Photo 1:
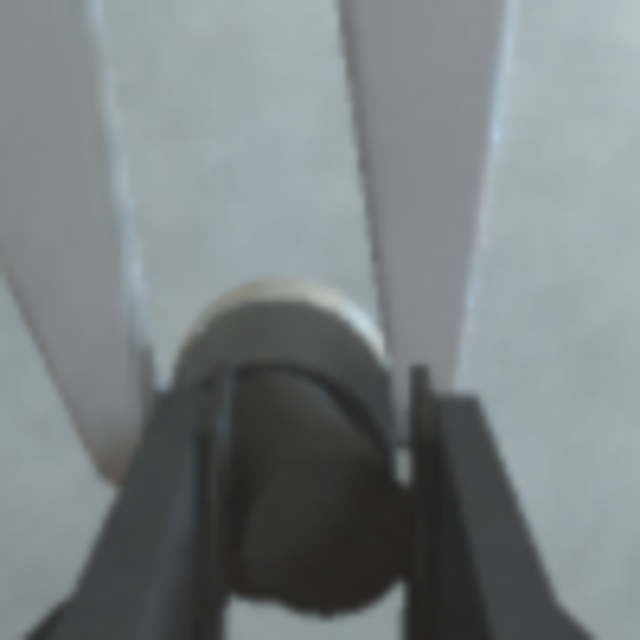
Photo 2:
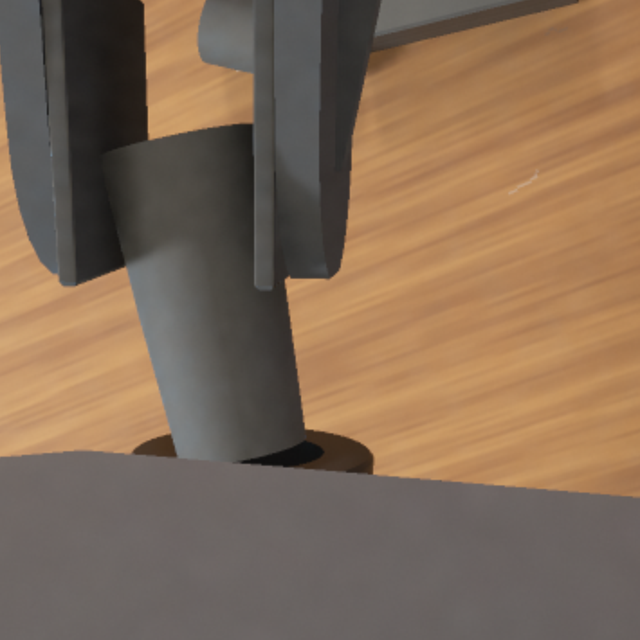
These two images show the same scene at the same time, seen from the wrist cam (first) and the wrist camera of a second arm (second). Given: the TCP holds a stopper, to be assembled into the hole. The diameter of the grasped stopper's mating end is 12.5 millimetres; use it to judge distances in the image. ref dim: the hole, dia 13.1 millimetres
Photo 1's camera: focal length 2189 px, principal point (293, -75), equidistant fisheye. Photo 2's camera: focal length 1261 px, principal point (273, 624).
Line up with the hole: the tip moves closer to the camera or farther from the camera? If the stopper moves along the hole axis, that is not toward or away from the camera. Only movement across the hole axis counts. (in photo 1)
Farther

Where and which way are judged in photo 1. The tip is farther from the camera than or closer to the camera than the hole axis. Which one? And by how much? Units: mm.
Closer, 5 mm

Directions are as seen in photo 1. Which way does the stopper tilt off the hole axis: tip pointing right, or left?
Left

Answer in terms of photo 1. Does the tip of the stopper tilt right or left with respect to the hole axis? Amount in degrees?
Left, 11.9°
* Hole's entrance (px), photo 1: (272, 486)
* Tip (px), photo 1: (271, 434)
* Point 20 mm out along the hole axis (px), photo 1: (265, 559)
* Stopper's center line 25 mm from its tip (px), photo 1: (331, 535)
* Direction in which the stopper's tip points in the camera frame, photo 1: [-0.19, -0.08, 0.98]
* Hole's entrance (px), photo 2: (251, 451)
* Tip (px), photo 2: (242, 450)
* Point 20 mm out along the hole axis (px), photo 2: (250, 218)
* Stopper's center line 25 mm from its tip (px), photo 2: (180, 146)
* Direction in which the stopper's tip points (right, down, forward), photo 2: [0.19, 0.94, 0.29]
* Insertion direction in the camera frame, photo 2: [0.00, 0.93, 0.36]
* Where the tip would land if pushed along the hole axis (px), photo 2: (242, 464)
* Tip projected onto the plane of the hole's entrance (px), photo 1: (271, 430)
